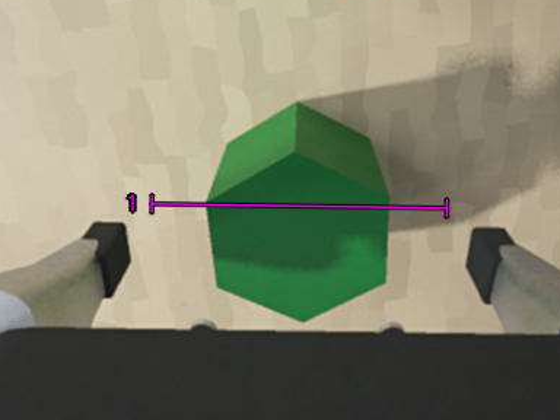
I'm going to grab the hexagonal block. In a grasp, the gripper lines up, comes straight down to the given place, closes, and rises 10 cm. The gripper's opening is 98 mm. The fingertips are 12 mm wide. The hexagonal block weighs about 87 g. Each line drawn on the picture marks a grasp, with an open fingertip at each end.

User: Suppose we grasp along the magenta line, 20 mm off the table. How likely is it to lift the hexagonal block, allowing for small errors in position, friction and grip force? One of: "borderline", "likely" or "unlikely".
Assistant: likely
